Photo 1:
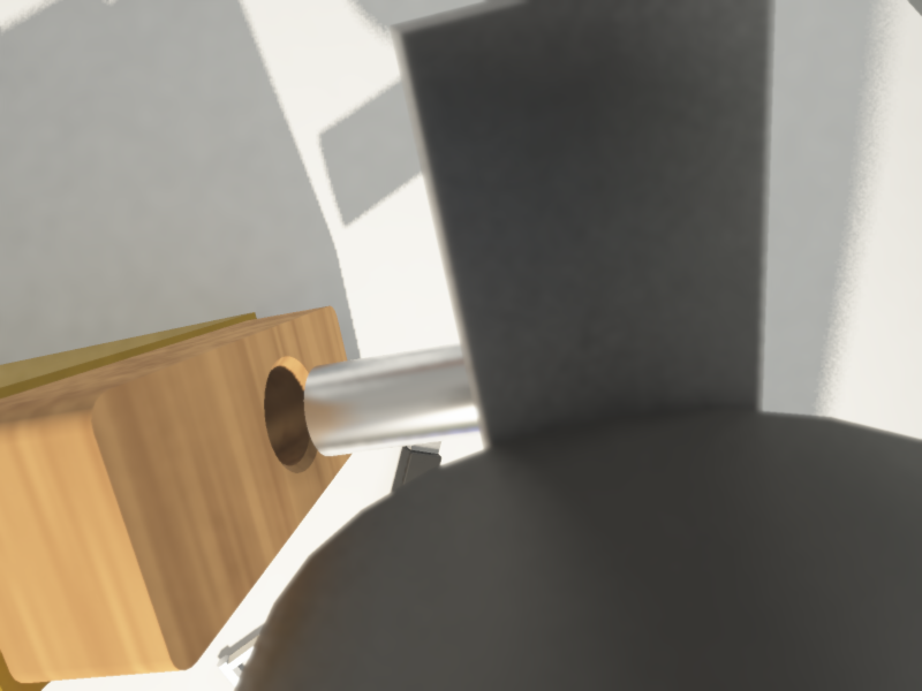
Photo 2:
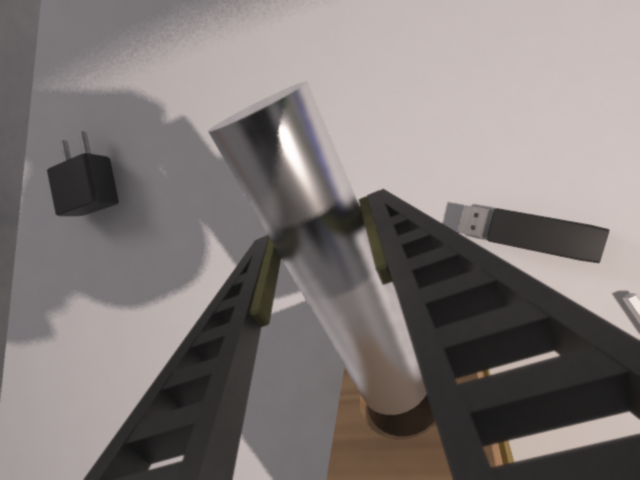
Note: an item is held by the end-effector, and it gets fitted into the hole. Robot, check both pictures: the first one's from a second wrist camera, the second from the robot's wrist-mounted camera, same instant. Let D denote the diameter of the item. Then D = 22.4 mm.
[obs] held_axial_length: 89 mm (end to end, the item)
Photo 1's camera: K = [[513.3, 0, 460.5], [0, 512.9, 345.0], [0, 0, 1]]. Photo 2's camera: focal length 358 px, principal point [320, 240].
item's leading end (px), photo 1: [325, 410]
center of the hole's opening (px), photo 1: [295, 413]
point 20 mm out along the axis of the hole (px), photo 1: [371, 402]
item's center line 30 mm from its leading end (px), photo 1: [443, 392]
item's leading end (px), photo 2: [394, 380]
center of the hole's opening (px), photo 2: [401, 394]
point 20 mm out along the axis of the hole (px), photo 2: [381, 353]
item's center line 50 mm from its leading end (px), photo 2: [331, 255]
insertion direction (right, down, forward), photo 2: [0.40, 0.80, 0.44]
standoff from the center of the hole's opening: 8.2 mm
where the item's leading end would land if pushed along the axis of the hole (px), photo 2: [402, 396]
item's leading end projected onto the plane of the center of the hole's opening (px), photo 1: [294, 414]
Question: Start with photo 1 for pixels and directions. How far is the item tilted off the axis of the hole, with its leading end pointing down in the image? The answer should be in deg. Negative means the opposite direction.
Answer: 0
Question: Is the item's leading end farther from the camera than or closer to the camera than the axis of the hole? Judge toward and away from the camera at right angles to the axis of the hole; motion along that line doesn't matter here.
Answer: closer
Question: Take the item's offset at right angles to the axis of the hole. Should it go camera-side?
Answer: No.
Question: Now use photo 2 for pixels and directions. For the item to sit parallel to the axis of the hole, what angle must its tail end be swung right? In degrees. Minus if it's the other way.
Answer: 0
